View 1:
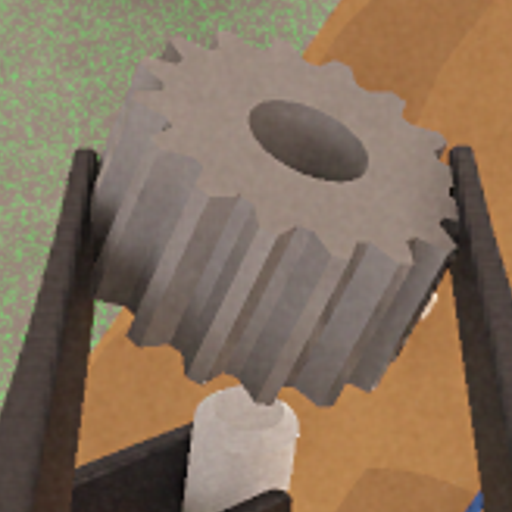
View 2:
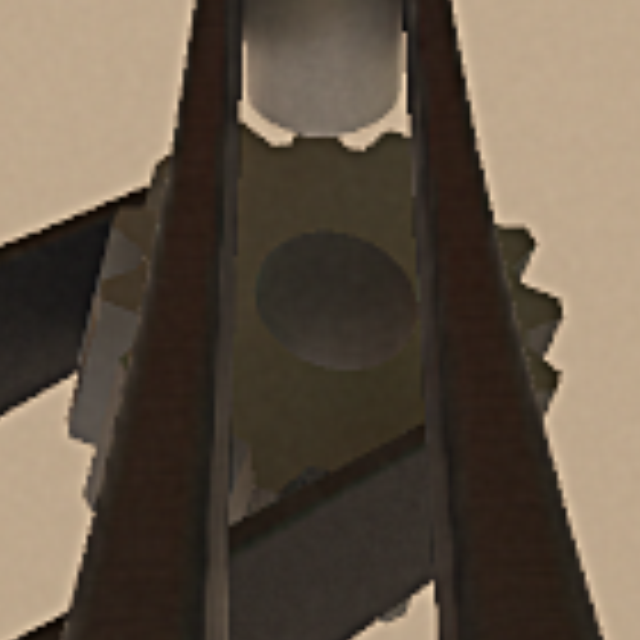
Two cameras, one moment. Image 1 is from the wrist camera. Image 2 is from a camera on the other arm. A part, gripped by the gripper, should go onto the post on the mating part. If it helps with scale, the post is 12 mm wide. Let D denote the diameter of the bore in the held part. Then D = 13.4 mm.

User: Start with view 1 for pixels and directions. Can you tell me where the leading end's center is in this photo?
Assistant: (239, 281)

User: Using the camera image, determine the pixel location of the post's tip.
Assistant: (248, 407)

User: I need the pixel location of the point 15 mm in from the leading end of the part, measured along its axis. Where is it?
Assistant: (291, 175)

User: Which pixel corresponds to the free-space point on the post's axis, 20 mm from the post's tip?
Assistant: (270, 261)

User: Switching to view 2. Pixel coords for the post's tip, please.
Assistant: (323, 102)

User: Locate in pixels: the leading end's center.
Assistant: (336, 299)

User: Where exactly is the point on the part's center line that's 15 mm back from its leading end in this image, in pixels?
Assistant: (299, 402)

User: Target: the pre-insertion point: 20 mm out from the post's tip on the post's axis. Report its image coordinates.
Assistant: (325, 288)

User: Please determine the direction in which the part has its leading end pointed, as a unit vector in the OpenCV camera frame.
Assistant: [0.22, -0.68, -0.70]

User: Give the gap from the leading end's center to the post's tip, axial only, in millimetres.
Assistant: 18 mm

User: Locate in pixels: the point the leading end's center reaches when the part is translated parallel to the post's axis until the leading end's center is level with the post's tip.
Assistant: (335, 131)

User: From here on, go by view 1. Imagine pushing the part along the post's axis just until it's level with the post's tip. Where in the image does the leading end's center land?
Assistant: (220, 412)

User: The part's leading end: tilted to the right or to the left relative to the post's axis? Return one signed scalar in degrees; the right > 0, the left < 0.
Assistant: -15

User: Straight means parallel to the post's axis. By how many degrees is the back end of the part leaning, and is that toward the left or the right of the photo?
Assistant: 15°, toward the right.

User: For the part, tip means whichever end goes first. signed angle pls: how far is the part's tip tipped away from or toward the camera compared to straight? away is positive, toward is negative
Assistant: +3°

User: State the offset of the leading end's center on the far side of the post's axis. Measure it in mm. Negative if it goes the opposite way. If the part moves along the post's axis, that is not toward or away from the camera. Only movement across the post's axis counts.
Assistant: -2

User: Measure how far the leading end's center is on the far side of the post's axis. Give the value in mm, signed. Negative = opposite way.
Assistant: -2
